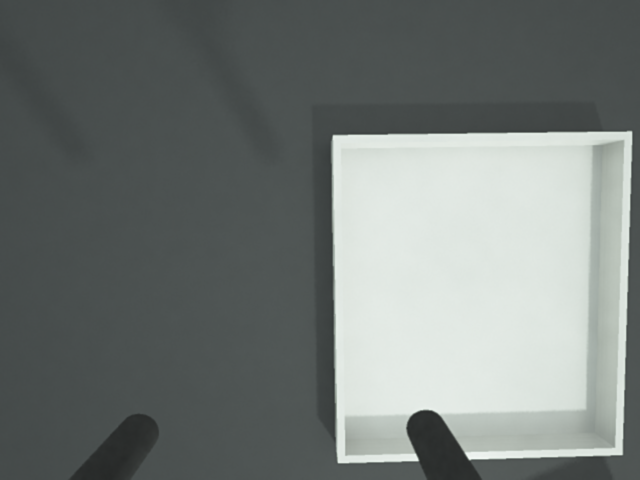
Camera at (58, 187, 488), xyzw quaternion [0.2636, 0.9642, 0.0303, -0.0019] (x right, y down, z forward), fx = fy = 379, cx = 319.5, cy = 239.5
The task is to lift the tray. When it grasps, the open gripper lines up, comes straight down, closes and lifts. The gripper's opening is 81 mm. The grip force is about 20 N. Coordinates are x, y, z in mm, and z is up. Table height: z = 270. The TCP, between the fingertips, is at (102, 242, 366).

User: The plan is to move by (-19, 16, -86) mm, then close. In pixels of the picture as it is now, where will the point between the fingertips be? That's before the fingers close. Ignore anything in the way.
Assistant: (339, 349)

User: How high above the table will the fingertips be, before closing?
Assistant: 10 mm

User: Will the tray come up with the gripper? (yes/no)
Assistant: yes

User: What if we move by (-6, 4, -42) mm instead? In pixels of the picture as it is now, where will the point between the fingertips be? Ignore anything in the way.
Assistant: (307, 376)

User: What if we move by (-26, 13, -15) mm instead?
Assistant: (364, 399)

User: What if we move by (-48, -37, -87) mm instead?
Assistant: (335, 242)

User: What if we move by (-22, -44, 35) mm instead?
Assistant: (256, 304)
